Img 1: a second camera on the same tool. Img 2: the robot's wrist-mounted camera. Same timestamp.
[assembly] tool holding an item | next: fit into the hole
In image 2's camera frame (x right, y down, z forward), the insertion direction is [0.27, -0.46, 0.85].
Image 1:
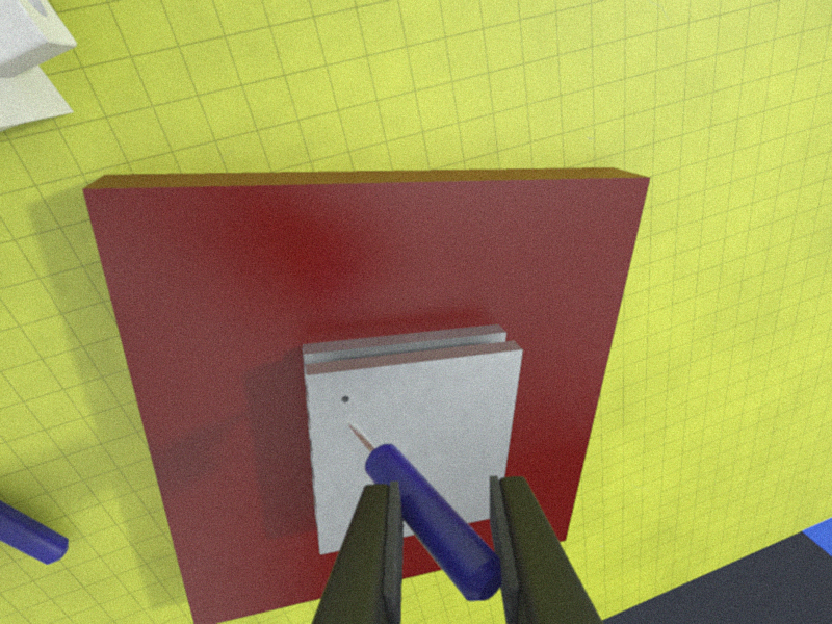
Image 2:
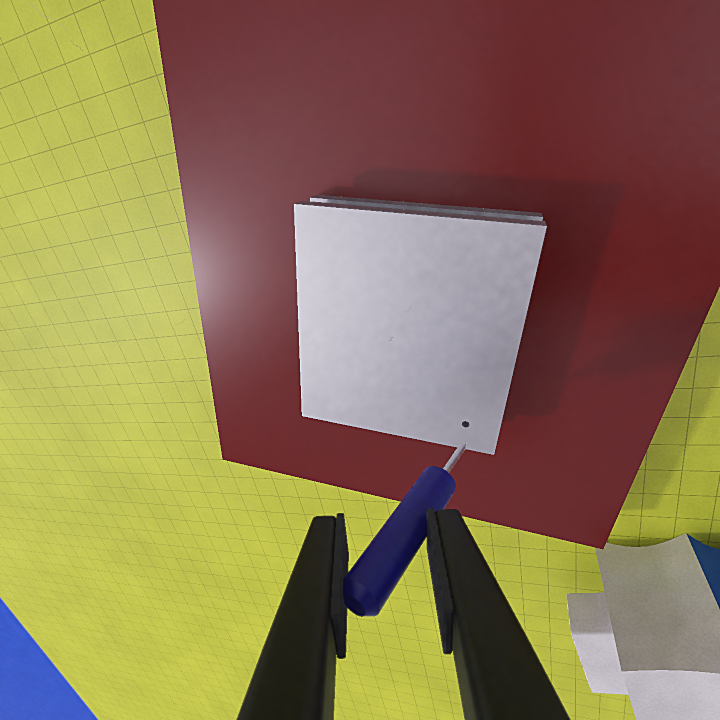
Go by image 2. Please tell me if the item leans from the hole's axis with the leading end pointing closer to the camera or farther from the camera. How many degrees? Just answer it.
1° closer

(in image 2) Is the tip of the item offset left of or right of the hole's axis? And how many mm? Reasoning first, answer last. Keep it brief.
Leading end at (466, 441), hole at (465, 424)
Gap along the axis ≈ 9.1 mm
Pushed straight in, it lands at (468, 423)
Its miss has a component of 2.4 px right
Scale that way ≈ 3.36 px/mm
Offset = 2.4 / 3.36 = 0.7 mm
Final answer: 0.7 mm right

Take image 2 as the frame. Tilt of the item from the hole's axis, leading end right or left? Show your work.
Leading end at (466, 441)
50 mm back along its center line: (375, 574)
If it were straight, that would be at (447, 599)
The difference has a component of 75.7 px left
At about 5.07 px/mm, that's 75.7 / 5.07 = 14.9 mm
Its rear end leans asin(14.9 / 50) = 17° that way, so its leading end points right
Final answer: right
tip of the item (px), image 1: (347, 420)
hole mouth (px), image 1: (345, 399)
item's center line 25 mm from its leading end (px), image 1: (395, 476)
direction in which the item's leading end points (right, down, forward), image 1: [-0.55, -0.34, 0.76]
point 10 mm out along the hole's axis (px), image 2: (463, 444)
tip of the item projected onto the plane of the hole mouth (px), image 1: (342, 401)
